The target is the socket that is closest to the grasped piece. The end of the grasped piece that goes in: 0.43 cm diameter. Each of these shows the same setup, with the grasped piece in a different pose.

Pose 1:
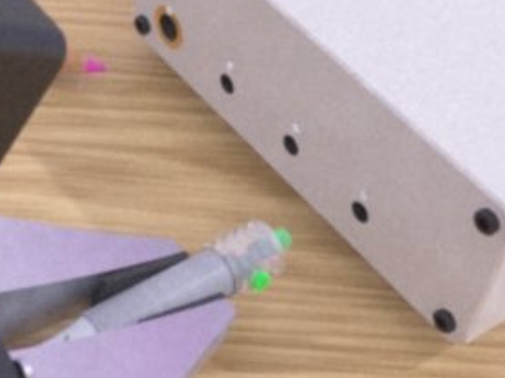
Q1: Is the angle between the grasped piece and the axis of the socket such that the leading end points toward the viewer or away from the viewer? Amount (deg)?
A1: 0°

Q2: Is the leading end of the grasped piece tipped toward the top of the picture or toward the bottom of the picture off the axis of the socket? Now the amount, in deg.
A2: 0°

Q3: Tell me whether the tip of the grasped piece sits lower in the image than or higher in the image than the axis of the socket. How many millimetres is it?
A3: higher, 3 mm

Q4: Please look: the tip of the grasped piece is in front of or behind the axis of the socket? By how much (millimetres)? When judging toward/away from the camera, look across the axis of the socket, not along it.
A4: behind, 2 mm

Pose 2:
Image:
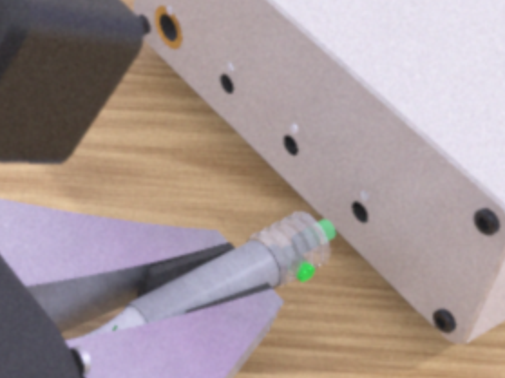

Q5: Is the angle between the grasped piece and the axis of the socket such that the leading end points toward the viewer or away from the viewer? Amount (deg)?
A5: 0°

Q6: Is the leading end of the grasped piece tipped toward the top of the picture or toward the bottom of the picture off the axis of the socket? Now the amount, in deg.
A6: 0°

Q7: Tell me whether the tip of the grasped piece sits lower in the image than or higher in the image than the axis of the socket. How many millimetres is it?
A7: 0 mm

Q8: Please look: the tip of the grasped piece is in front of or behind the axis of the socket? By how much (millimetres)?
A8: 0 mm

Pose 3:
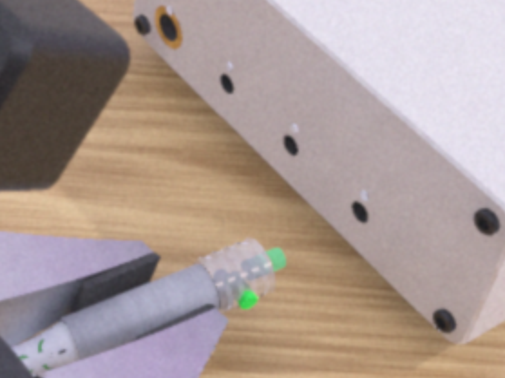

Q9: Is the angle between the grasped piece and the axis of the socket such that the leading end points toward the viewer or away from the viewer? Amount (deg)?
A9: toward, 7°

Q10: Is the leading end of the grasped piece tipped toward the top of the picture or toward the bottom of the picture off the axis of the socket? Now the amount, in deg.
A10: down, 5°

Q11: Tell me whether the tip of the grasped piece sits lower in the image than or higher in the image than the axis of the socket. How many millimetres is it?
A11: lower, 1 mm

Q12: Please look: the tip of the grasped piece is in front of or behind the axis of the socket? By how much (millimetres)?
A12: behind, 1 mm

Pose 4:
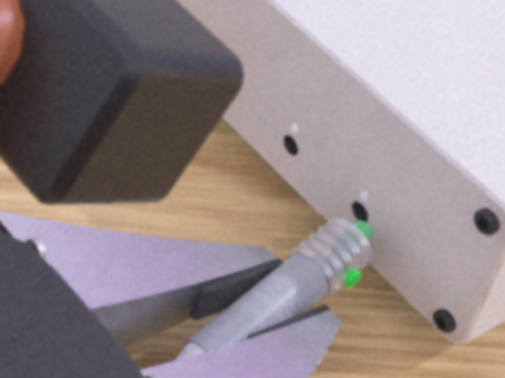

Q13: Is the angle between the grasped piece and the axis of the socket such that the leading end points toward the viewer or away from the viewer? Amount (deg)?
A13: away, 1°

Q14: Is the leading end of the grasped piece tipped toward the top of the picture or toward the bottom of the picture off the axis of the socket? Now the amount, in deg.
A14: up, 10°

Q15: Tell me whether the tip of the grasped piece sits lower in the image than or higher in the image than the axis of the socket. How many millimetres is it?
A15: lower, 4 mm

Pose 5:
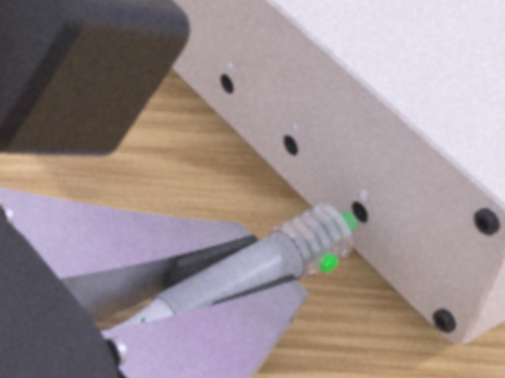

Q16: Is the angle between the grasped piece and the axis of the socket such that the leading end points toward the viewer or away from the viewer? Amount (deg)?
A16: 0°

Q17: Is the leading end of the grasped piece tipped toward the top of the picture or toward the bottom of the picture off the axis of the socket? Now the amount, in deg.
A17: up, 1°

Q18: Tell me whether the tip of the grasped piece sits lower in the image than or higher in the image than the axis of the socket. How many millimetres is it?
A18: lower, 1 mm

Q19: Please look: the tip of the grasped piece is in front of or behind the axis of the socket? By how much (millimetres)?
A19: behind, 2 mm

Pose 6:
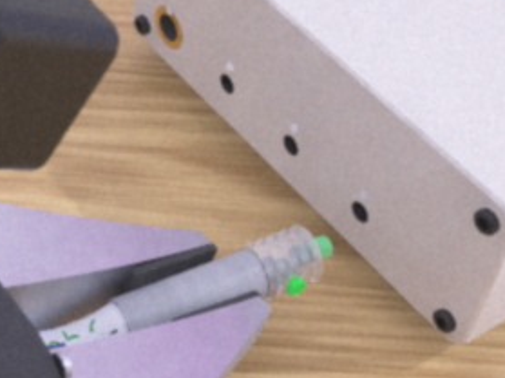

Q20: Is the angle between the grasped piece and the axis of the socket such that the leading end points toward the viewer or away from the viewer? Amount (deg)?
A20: toward, 3°

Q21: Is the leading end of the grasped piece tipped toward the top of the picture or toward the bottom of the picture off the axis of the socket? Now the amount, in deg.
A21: down, 6°

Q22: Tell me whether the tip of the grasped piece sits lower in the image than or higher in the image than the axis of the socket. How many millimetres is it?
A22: lower, 3 mm

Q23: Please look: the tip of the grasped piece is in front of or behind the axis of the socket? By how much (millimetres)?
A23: in front, 1 mm

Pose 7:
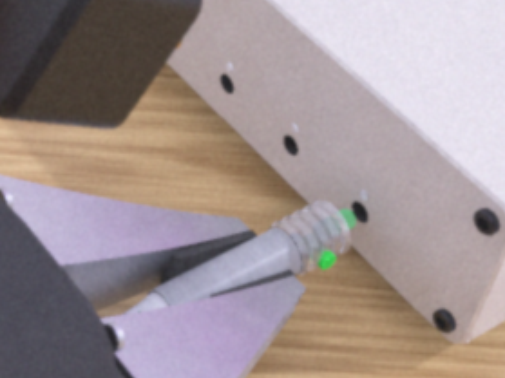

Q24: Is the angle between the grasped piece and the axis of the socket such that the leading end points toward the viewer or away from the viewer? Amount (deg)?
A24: 0°

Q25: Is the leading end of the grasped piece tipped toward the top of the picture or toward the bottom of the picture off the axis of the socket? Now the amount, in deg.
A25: 0°

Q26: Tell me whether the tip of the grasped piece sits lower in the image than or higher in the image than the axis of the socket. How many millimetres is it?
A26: 0 mm

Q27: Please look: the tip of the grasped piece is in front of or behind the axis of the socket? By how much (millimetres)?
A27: 0 mm

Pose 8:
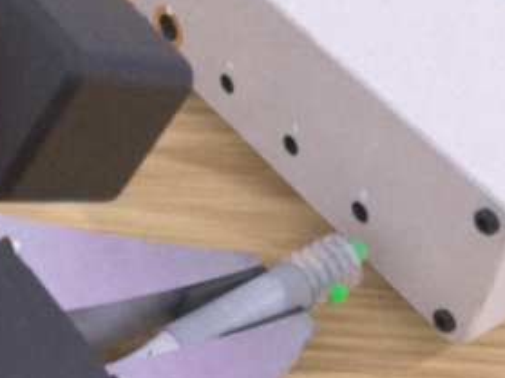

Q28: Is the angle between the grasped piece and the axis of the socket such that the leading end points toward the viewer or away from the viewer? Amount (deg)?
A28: toward, 1°

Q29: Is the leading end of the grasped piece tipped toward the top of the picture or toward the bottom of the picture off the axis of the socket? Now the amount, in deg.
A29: 0°

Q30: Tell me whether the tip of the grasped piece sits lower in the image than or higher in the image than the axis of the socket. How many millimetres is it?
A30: lower, 7 mm
